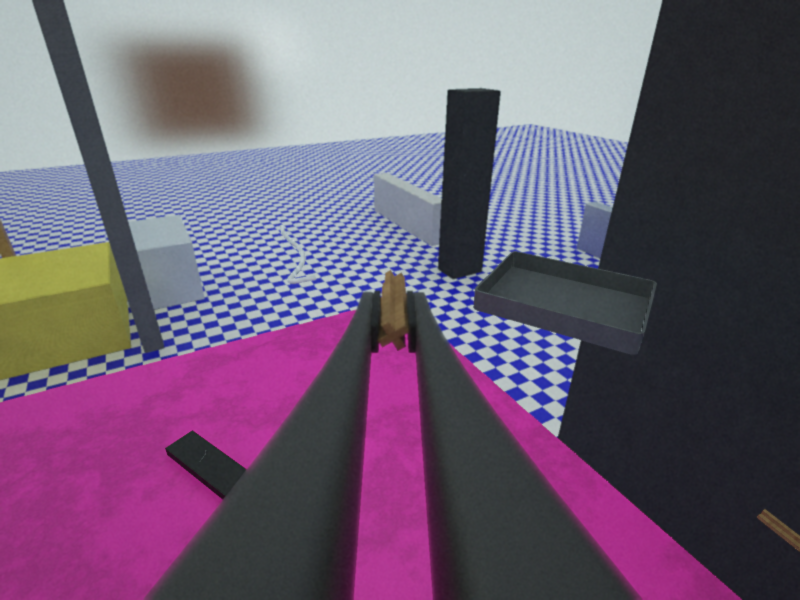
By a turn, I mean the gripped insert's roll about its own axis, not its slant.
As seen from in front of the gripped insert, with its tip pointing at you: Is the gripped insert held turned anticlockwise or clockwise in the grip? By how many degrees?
clockwise, 31°
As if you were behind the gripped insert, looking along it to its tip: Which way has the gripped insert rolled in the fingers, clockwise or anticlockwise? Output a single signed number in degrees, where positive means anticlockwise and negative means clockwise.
31
